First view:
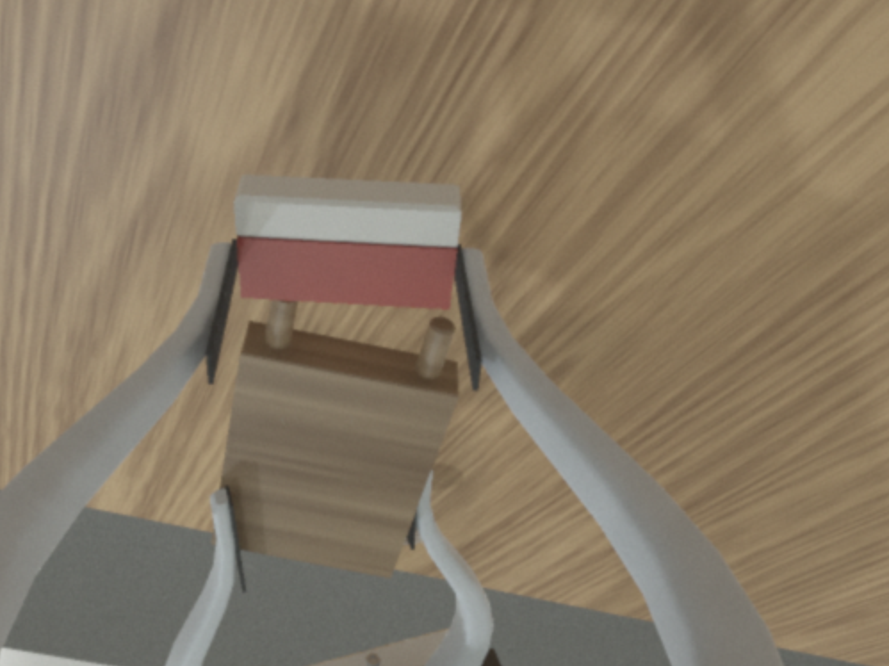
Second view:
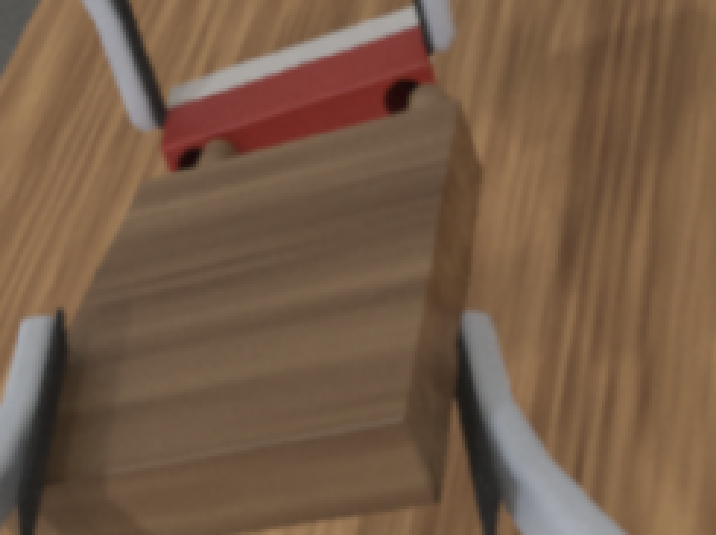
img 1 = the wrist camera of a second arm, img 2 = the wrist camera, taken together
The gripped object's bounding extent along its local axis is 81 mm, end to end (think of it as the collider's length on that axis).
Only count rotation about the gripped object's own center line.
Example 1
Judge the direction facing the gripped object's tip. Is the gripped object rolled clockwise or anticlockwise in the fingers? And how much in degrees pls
Clockwise, 21°
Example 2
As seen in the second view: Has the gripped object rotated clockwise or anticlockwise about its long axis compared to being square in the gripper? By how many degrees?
Anticlockwise, 21°
